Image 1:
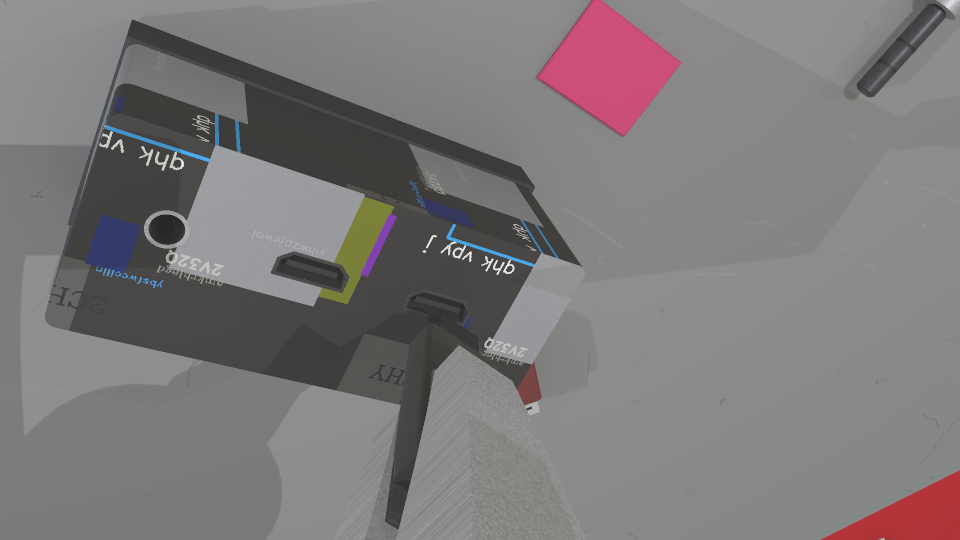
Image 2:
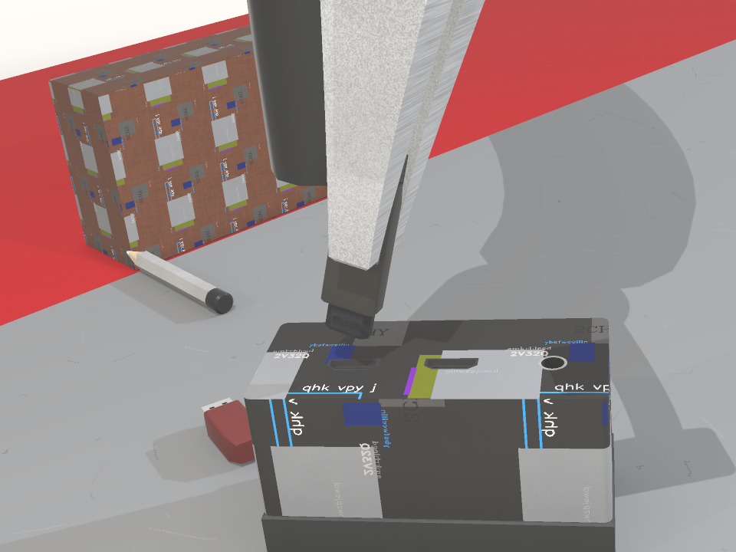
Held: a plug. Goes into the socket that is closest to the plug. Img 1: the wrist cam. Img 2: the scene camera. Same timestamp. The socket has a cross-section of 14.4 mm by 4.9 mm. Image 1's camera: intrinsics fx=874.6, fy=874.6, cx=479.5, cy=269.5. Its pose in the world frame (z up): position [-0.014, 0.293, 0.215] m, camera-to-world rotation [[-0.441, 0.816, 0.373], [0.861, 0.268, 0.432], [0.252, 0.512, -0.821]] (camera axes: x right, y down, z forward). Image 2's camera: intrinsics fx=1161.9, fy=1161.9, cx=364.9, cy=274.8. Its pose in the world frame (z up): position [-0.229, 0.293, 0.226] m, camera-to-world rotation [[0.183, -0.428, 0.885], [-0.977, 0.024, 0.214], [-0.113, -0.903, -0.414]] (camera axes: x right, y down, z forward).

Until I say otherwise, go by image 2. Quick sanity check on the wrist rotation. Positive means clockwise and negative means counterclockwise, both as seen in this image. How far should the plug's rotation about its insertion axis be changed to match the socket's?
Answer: -12°

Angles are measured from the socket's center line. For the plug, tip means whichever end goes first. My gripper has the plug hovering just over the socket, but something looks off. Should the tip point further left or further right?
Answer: Further right.

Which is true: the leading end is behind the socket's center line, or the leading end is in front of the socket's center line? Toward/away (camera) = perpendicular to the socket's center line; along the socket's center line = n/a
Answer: in front

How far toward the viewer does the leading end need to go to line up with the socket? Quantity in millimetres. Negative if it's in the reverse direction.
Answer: -1
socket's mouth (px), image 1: (438, 306)
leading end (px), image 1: (454, 332)
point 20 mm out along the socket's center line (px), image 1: (459, 360)
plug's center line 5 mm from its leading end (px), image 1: (453, 345)
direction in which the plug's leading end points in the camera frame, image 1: [0.00, -0.46, 0.89]
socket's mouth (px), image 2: (352, 364)
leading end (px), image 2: (346, 331)
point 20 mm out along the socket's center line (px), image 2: (344, 305)
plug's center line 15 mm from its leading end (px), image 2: (354, 286)
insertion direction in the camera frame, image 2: [0.11, 0.90, 0.41]
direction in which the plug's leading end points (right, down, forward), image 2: [-0.15, 0.90, 0.41]
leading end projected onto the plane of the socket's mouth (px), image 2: (351, 366)
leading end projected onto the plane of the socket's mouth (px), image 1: (441, 301)
